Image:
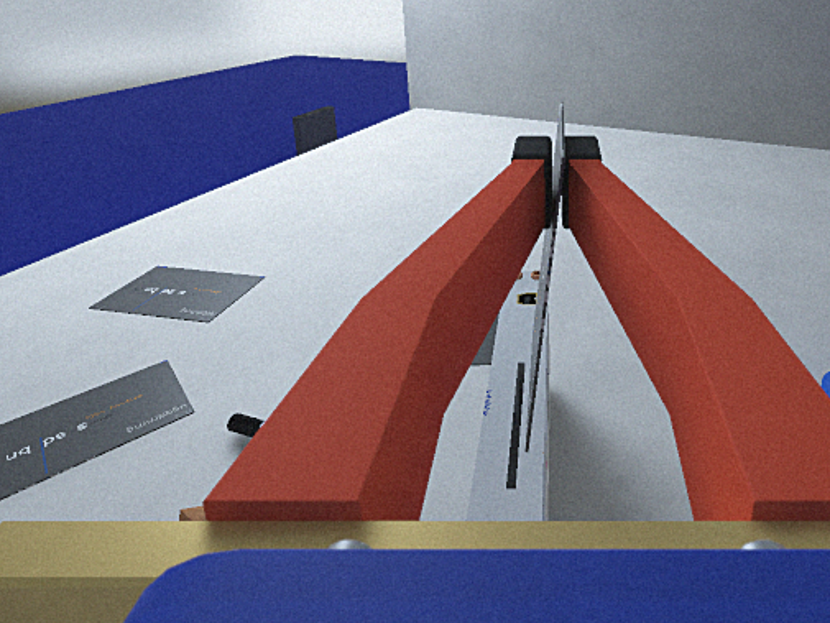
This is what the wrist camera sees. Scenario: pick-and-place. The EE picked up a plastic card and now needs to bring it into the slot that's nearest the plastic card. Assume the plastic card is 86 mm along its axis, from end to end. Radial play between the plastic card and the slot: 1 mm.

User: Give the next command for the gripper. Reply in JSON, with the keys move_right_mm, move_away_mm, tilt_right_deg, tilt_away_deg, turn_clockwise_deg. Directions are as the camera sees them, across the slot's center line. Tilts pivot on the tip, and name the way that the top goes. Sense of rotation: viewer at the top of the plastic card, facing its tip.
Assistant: {"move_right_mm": -4.7, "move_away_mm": 5.0, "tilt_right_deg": -7, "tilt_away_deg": 1, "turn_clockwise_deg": 0}
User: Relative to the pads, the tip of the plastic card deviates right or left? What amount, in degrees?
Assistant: Left, 7°
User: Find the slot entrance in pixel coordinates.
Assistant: (517, 417)
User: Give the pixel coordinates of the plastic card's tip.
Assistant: (530, 384)
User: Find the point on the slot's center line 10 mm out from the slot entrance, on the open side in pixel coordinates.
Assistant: (516, 391)
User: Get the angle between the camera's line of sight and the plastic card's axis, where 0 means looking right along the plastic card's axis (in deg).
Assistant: 50°
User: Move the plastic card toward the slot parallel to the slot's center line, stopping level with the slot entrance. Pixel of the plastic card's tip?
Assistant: (531, 427)
